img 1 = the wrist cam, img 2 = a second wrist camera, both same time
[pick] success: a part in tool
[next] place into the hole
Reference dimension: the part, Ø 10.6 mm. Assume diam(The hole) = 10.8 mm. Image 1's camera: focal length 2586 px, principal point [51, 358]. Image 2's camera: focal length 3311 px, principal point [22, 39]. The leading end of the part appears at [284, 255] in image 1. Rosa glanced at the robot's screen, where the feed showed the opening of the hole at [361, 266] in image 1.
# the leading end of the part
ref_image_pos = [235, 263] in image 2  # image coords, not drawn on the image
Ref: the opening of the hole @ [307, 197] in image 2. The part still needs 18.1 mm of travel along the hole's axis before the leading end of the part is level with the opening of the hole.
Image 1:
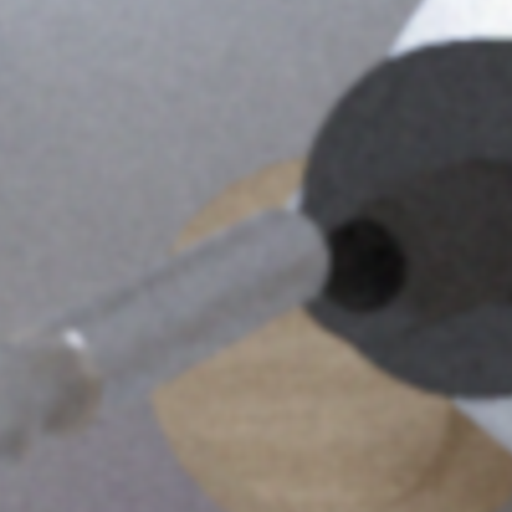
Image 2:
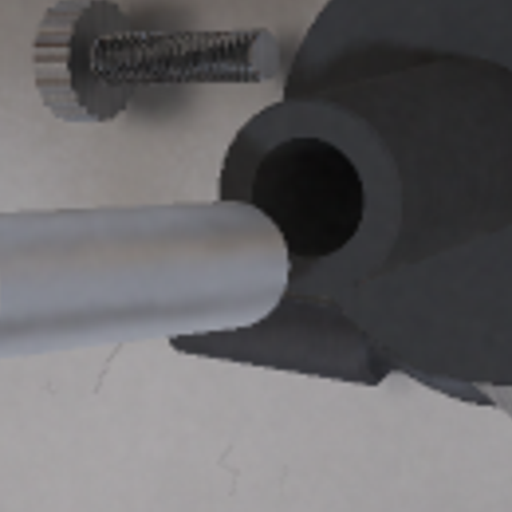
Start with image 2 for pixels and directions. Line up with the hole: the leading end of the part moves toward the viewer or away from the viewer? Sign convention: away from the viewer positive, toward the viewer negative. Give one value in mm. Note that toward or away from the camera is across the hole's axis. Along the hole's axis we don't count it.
0

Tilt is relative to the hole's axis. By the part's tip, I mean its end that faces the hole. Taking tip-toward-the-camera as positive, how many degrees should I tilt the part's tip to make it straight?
3 degrees

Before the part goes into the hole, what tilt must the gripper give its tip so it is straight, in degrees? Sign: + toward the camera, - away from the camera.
+3°
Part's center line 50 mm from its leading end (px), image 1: [56, 378]
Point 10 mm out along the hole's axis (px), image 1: [326, 277]
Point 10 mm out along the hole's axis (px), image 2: [261, 212]
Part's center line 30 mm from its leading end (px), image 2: [72, 278]
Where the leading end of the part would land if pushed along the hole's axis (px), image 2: [321, 234]
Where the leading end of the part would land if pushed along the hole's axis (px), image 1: [349, 237]

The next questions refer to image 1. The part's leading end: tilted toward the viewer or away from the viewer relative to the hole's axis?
Toward

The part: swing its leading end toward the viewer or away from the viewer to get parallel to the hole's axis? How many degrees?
Away, 2°
